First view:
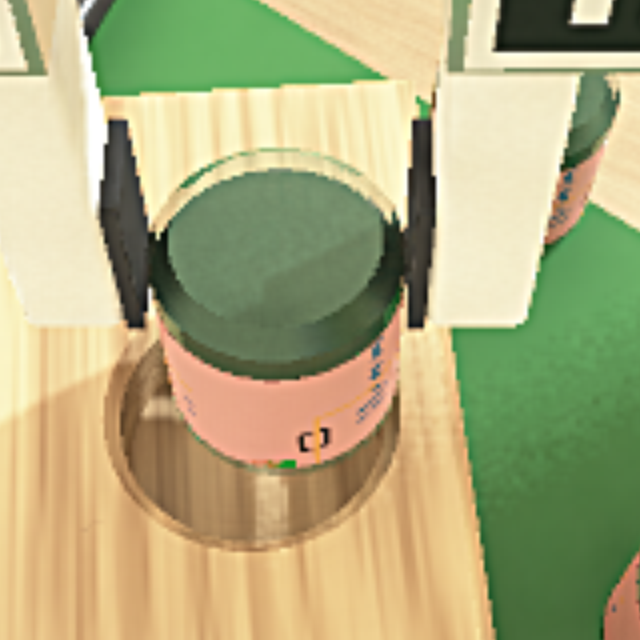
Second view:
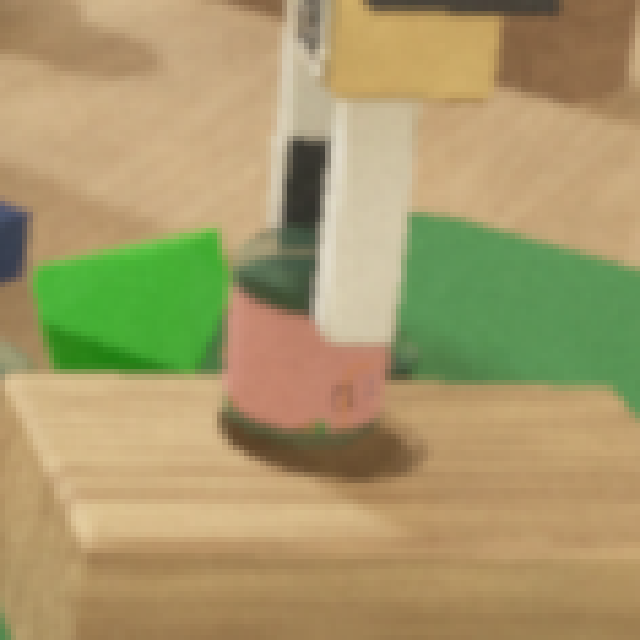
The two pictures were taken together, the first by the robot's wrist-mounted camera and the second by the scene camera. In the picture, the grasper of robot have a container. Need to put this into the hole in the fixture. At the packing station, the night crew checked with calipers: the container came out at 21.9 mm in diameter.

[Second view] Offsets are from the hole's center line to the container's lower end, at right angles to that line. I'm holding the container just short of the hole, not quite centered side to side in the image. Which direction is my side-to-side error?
Leftward.

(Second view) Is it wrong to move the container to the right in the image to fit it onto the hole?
No

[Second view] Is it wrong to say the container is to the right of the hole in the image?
Yes

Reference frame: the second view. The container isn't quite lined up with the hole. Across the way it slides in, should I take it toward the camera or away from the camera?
toward

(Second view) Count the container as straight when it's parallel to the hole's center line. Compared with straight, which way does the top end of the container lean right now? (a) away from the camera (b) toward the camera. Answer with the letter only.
b
